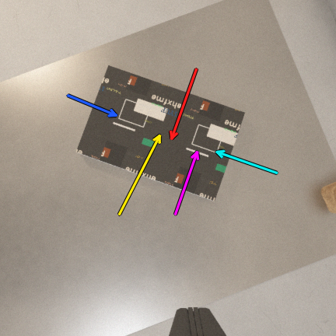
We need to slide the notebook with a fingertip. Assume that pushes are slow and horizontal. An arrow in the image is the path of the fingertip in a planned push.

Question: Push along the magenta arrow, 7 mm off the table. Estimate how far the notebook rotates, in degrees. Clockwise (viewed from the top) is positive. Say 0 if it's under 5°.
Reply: -22
